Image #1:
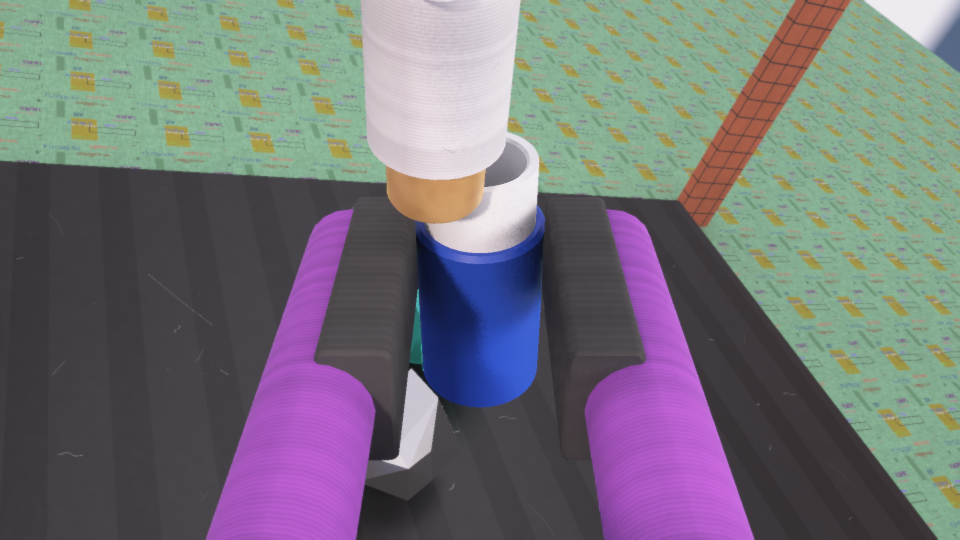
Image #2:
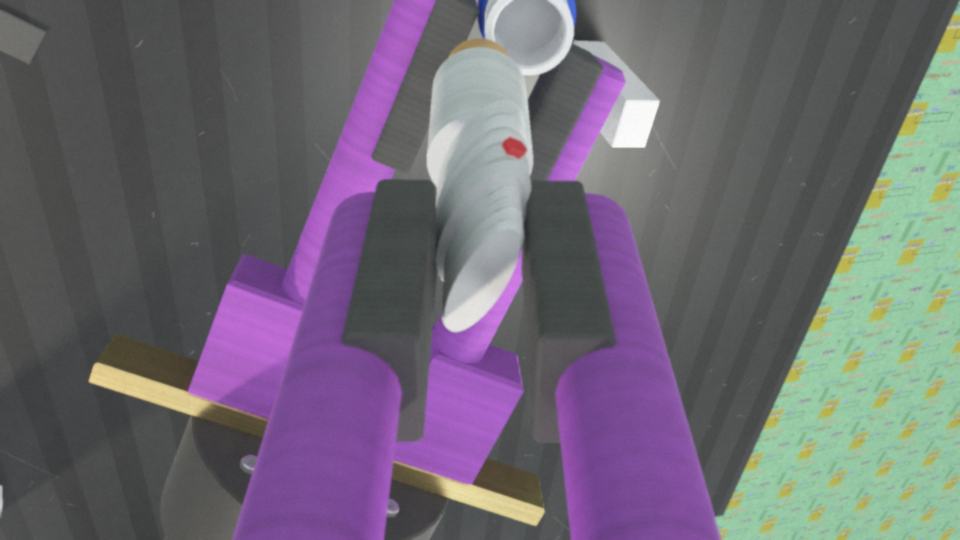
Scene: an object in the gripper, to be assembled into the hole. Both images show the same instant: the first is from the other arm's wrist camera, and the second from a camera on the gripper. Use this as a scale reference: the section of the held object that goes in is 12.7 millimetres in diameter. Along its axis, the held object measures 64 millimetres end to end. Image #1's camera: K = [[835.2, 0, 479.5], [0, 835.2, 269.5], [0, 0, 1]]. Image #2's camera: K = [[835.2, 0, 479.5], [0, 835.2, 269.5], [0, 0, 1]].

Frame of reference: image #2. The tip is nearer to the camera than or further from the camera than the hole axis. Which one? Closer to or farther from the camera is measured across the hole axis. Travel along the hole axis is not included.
further
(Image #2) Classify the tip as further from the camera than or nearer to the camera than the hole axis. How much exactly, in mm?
5.8 mm further
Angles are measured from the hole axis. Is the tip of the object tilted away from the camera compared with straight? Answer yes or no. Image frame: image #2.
no
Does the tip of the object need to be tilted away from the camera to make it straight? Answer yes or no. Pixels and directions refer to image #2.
yes
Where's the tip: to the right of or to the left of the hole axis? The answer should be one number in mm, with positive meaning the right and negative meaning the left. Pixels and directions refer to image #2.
-10.0
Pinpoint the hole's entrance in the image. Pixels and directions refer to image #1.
(479, 158)
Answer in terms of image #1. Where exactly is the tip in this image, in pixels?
(435, 192)
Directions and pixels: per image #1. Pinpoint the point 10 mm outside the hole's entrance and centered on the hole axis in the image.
(479, 95)
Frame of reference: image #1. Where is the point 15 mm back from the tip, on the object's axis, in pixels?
(437, 96)
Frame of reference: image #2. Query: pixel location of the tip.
(479, 68)
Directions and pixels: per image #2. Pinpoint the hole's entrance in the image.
(529, 32)
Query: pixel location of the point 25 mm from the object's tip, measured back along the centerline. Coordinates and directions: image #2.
(479, 134)
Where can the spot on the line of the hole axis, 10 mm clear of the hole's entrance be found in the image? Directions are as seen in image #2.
(531, 48)
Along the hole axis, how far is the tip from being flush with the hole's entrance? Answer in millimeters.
1.1 mm
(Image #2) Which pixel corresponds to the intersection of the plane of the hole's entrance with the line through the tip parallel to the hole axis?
(479, 66)
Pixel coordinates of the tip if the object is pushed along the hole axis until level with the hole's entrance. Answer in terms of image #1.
(435, 199)
